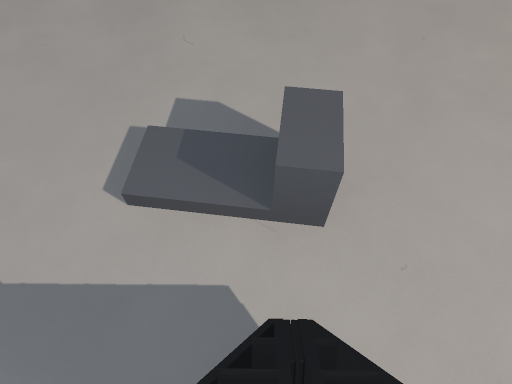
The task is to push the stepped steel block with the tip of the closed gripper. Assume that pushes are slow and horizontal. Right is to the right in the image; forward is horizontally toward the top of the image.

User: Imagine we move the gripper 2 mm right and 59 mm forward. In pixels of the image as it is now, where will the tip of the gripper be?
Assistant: (285, 179)

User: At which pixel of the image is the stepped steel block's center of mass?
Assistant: (263, 164)

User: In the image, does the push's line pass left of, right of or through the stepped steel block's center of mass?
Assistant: Right of it

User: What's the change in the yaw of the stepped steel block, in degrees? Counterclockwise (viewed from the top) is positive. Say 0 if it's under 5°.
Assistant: 13
